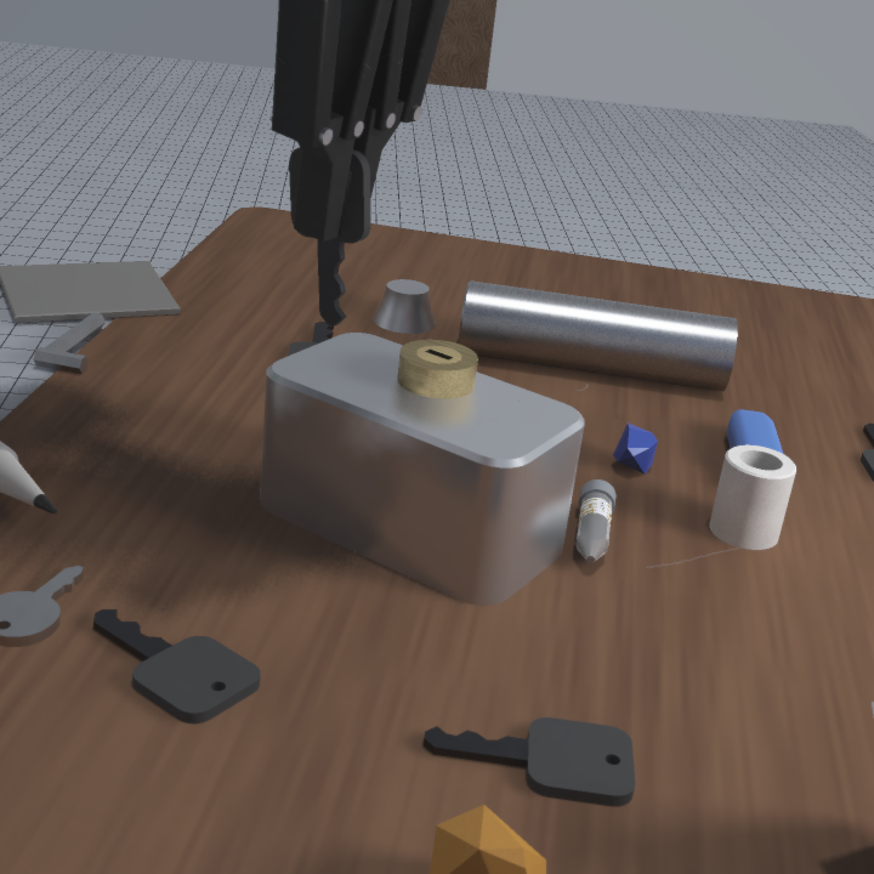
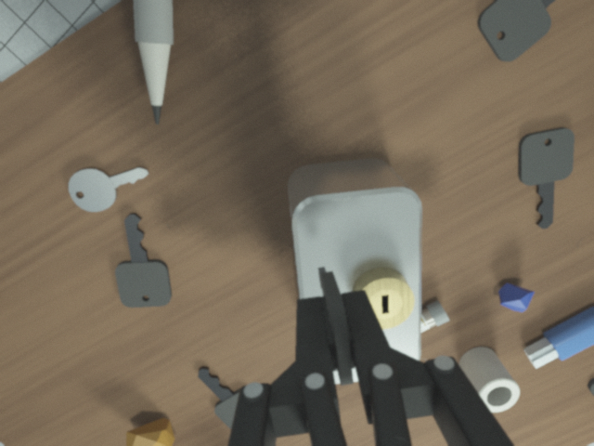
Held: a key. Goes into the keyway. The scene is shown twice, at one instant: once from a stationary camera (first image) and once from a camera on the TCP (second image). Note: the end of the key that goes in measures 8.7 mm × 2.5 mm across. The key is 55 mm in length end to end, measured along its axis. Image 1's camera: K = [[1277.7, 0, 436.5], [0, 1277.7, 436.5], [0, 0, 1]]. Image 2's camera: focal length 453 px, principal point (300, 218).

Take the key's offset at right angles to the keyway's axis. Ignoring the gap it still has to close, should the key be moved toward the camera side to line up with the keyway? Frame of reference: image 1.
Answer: No

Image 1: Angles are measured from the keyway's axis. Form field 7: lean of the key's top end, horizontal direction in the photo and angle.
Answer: Left, 6.0°

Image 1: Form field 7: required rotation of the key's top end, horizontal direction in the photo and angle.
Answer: Right, 6.0°

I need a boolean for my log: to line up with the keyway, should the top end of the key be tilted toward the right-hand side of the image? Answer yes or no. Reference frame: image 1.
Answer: yes

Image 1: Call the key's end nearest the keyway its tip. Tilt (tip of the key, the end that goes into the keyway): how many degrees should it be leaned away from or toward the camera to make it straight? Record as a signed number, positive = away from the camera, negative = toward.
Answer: 4.4°

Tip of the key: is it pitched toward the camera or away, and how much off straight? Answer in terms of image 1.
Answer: Toward, 4.4°

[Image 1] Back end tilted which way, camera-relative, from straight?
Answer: Away from the camera.

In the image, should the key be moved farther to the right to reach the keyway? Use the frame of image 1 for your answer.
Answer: Yes
